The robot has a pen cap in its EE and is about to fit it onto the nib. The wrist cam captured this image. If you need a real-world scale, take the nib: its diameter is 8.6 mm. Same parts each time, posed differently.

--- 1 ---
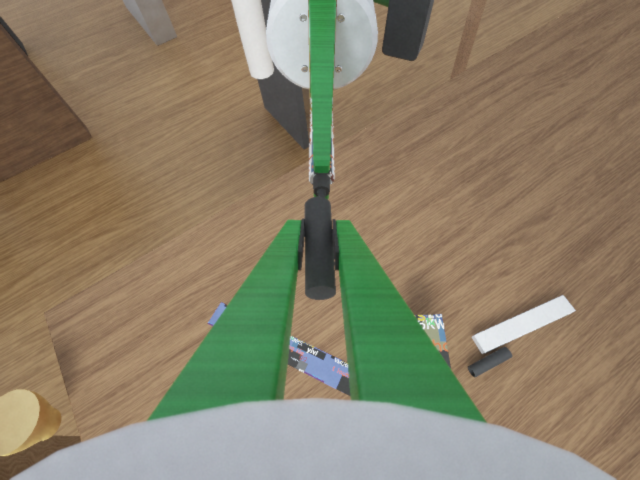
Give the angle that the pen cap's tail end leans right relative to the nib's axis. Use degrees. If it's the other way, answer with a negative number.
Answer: 2

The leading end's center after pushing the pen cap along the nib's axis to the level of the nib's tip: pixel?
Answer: (317,200)

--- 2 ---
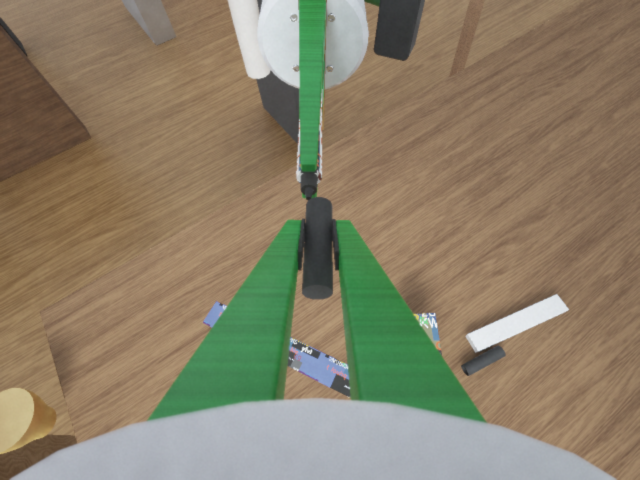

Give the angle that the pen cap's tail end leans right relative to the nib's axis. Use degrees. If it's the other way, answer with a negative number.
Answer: -1

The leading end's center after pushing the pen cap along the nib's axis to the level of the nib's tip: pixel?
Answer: (319,198)

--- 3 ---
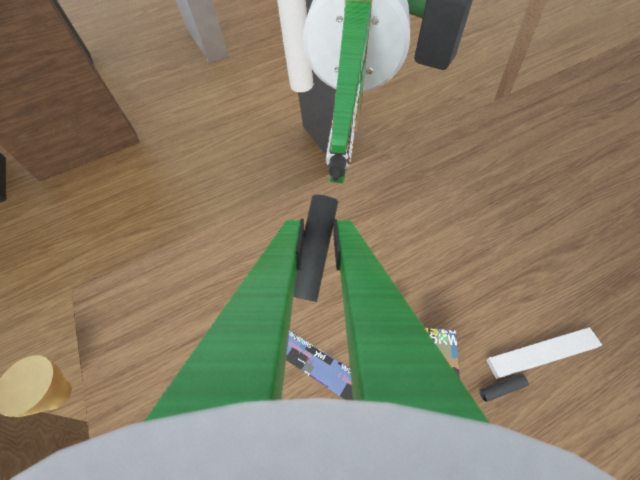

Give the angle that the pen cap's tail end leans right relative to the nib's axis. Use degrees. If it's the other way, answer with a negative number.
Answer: -3

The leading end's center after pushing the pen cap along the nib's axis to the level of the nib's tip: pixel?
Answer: (329,173)

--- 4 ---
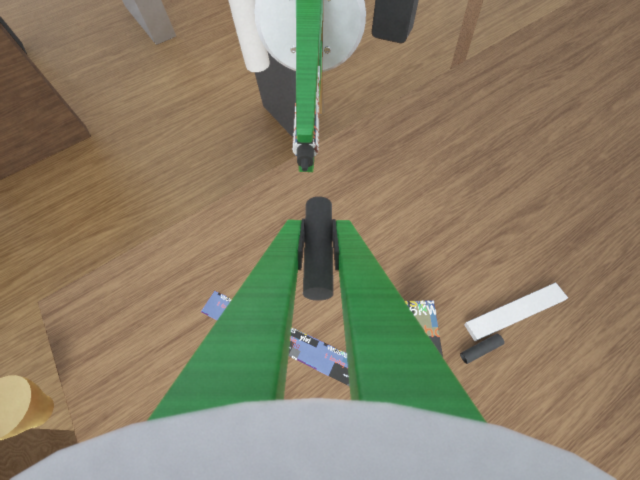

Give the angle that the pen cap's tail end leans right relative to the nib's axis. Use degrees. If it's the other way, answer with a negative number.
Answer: 0

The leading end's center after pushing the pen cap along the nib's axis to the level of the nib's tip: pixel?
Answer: (319,180)

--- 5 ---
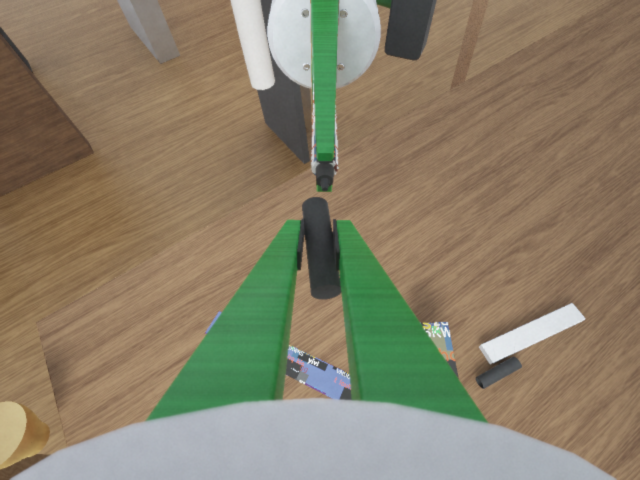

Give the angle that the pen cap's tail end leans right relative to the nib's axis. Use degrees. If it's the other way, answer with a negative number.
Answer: 6

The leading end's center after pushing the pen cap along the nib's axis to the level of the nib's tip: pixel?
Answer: (314,203)

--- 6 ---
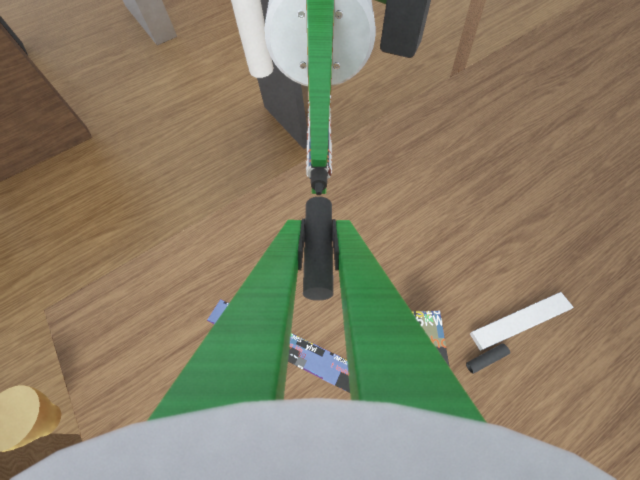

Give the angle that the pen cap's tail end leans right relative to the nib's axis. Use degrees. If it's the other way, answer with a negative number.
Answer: 0

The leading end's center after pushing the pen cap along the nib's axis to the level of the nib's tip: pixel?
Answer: (318,193)

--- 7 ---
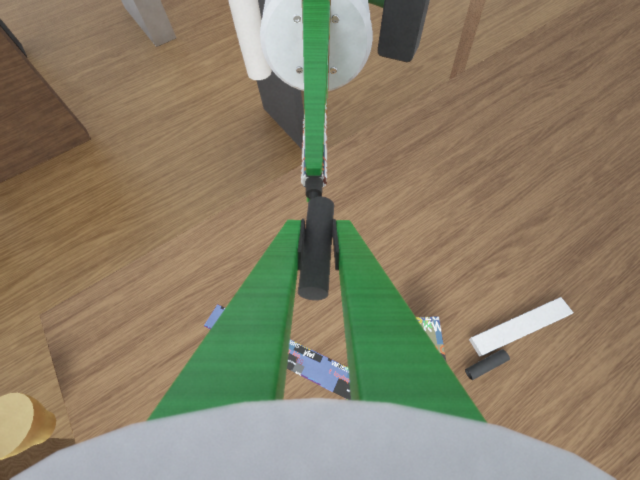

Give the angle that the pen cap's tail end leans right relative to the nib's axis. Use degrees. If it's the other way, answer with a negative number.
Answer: -4

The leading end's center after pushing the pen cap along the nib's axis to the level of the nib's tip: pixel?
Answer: (321,203)

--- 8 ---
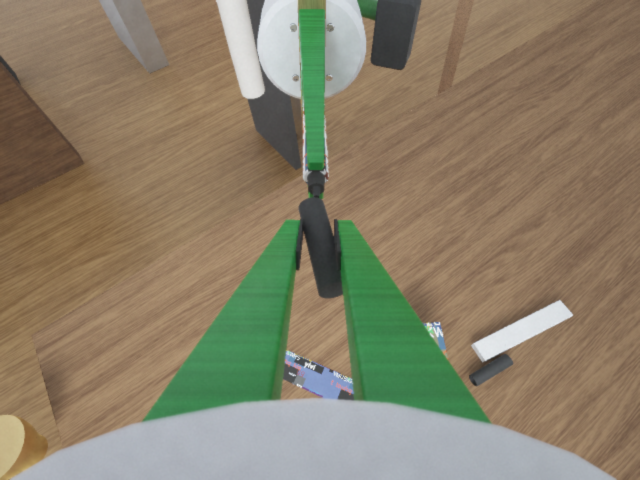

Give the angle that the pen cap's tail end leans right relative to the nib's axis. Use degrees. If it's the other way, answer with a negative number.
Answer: 10

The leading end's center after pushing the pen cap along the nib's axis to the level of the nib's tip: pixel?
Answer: (311,200)
